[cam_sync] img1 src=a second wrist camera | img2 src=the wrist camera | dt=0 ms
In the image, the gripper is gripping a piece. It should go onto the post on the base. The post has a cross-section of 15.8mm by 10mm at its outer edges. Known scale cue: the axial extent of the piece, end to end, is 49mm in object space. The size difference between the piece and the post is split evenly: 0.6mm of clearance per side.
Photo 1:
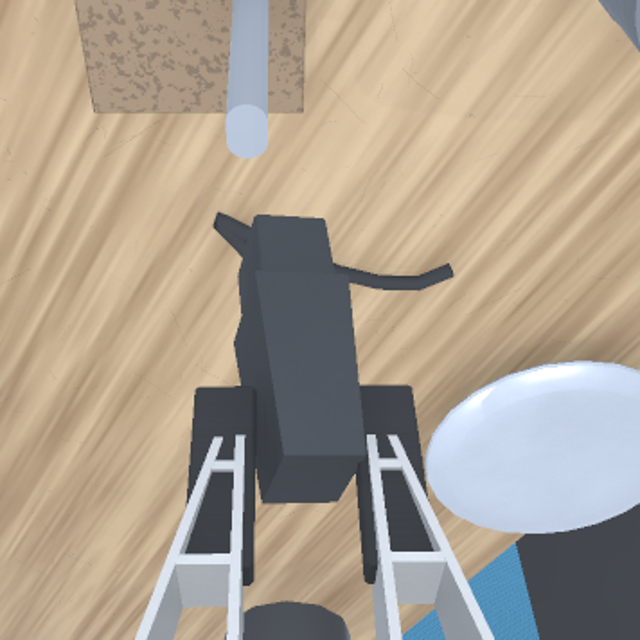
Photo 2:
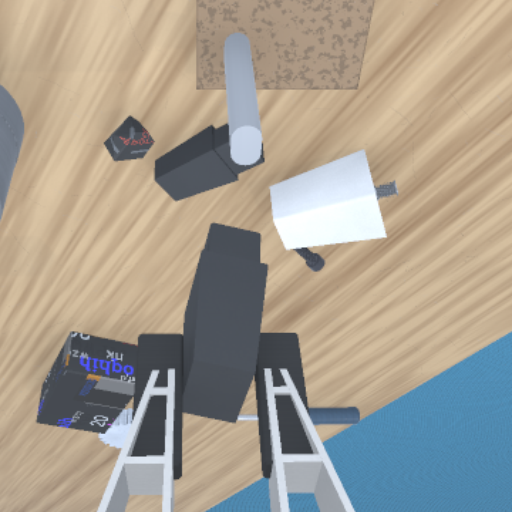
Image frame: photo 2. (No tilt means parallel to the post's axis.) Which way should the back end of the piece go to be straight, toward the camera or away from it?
Away from the camera, by 8°.
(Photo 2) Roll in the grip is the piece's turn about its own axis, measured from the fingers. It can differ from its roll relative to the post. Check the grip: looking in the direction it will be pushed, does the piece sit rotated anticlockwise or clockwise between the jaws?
It sits rotated clockwise between the jaws.
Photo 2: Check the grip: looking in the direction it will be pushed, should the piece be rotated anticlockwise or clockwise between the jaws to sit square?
It should be rotated anticlockwise between the jaws.
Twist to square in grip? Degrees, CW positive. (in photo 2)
-12°
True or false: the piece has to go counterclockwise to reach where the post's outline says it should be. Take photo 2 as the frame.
True.
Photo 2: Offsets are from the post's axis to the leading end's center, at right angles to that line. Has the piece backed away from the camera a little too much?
Yes
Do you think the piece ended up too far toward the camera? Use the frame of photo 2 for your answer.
No
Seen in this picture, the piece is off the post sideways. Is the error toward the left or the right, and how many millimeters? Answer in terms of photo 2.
Toward the left, 8 mm
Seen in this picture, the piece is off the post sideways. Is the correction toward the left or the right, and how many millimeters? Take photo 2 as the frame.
Toward the right, 8 mm
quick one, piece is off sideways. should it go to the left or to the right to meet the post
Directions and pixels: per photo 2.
to the right
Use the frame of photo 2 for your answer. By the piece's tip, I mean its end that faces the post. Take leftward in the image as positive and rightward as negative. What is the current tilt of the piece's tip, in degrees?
-5°
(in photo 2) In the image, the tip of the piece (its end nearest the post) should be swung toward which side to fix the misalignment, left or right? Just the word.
left
